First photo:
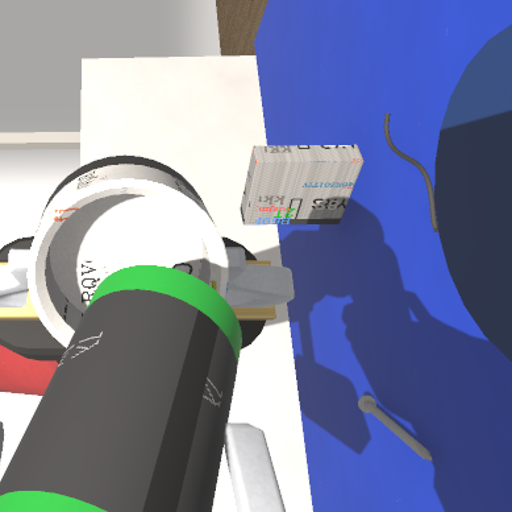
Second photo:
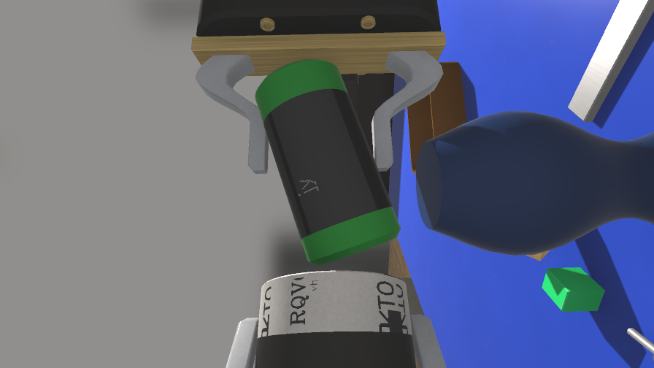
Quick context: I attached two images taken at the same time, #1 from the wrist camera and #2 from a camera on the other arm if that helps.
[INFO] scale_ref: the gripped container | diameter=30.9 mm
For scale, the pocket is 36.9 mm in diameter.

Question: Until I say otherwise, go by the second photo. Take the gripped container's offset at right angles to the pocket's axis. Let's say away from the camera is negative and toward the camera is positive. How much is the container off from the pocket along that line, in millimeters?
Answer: +4.6 mm
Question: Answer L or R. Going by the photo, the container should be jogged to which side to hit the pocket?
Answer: L
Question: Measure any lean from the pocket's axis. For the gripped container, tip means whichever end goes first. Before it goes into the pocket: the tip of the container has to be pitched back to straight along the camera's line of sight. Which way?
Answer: Toward the lens
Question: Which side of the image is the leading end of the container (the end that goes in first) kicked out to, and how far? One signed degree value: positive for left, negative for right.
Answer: -18°
